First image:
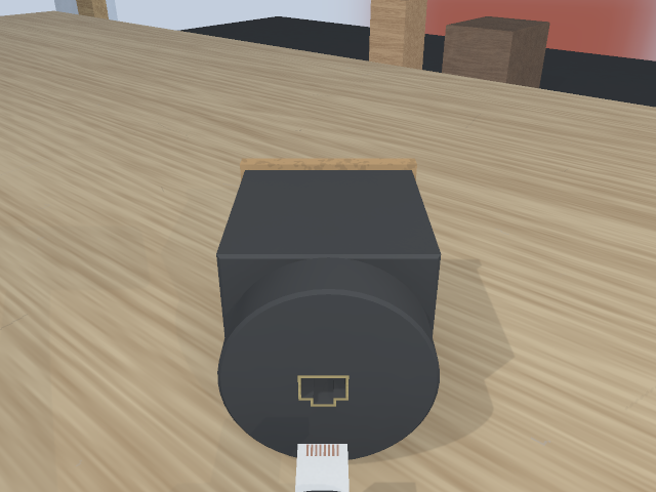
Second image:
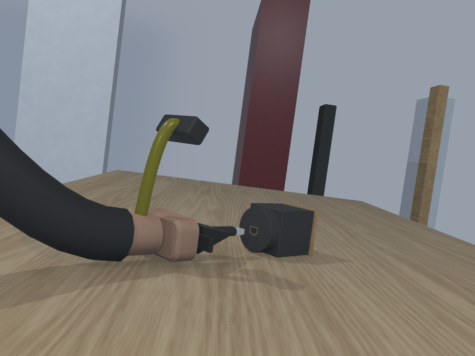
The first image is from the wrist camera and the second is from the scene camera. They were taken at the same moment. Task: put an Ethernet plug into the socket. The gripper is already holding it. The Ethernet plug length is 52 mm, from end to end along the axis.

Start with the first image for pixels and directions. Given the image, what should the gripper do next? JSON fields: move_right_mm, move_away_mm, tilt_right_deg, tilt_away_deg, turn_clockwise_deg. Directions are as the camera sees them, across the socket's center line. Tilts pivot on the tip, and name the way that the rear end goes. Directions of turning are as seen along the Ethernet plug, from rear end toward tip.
{"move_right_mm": 0.0, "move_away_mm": -0.1, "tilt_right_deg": 0, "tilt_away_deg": 0, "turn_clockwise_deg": 0}
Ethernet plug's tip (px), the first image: (322, 452)
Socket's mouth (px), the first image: (323, 388)
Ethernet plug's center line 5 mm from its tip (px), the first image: (322, 470)
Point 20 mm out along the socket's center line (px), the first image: (322, 445)
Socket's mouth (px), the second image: (253, 230)
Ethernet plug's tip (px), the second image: (241, 230)
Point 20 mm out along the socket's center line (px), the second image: (242, 230)
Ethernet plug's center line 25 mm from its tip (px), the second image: (226, 231)
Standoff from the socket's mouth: 22 mm
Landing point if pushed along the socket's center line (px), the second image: (253, 230)
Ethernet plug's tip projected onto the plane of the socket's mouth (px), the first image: (323, 388)
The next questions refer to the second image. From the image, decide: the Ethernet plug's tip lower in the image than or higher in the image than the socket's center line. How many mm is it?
0 mm
